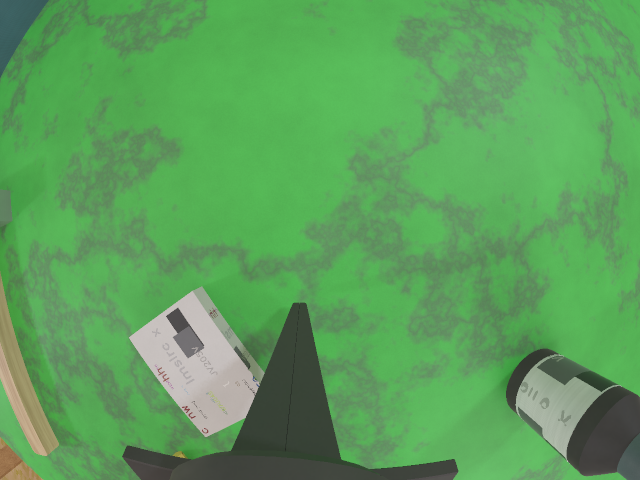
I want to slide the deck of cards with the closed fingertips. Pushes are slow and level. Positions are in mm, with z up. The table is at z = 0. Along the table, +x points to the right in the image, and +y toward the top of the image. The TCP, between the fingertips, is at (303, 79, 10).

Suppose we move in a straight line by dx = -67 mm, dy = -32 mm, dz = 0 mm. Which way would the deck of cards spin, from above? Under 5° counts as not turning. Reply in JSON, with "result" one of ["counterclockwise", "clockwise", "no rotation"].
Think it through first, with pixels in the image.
The push goes from (299, 304) to (194, 351).
In the image, it goes mostly left.
The center of mass is at (201, 366).
The push's line passes above the center of mass.
Pushing left, above the center of mass, turns it counterclockwise.
Answer: {"result": "counterclockwise"}
